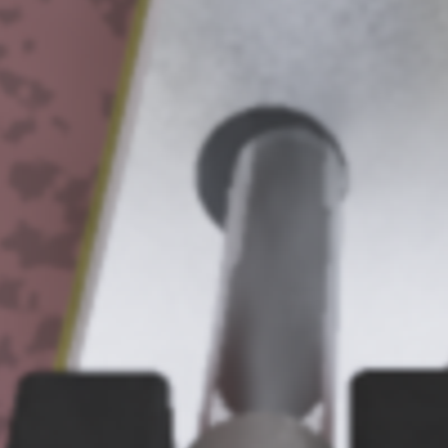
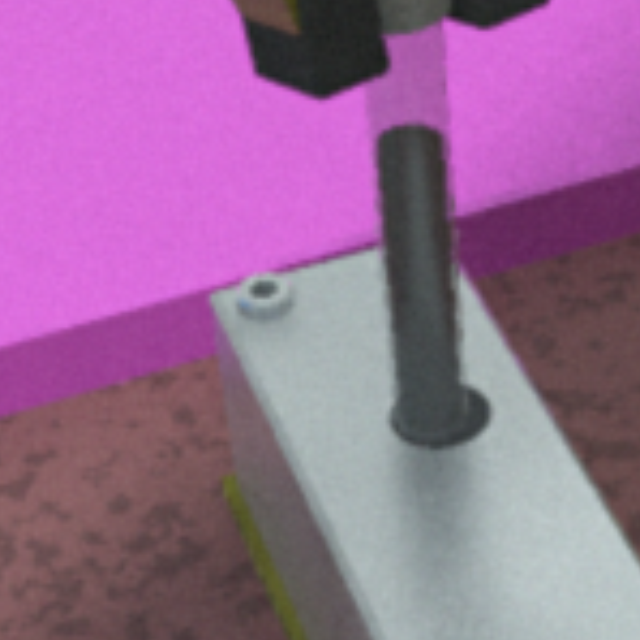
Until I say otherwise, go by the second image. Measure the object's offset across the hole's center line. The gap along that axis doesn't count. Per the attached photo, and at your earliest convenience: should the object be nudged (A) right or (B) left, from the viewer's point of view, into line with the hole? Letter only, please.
A

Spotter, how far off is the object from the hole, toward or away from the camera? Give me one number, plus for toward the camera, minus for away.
+1 mm

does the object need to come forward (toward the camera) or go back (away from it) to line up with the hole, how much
back, 1 mm

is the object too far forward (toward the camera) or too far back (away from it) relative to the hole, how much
too far forward, 1 mm
